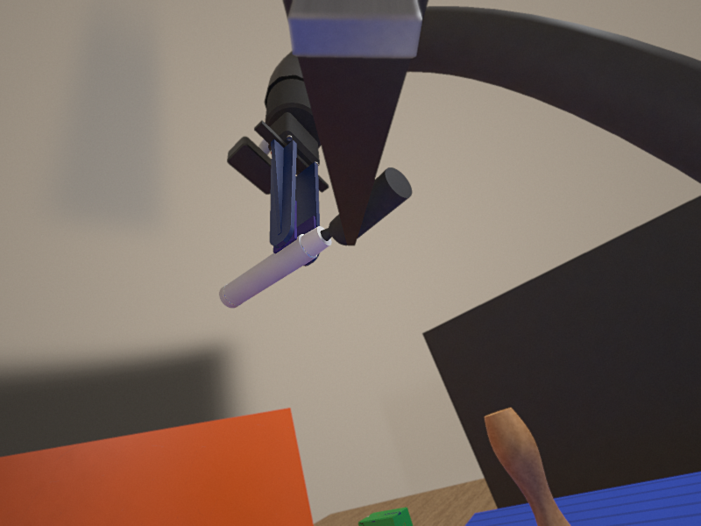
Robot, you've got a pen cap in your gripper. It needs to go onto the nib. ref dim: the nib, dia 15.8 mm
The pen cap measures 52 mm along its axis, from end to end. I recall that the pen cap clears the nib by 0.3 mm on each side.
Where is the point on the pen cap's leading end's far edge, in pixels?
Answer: (348, 226)

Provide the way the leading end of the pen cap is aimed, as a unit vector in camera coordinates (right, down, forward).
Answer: [-0.59, 0.43, 0.68]

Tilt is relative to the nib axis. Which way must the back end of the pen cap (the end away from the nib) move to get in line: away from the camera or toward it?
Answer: Away from the camera

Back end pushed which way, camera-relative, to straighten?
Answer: Away from the camera.

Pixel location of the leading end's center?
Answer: (341, 232)

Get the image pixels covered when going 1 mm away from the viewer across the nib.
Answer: 0.6

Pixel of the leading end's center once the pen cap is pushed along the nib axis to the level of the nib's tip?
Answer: (337, 235)

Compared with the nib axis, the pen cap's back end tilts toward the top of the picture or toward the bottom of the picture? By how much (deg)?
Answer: 7 degrees up

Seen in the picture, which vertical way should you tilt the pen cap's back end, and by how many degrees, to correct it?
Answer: Down, 7°

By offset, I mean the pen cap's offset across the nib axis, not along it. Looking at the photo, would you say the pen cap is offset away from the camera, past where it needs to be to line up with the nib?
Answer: No

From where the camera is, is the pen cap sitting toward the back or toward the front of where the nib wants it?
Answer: front

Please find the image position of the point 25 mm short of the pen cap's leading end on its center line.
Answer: (366, 210)

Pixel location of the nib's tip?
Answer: (335, 228)
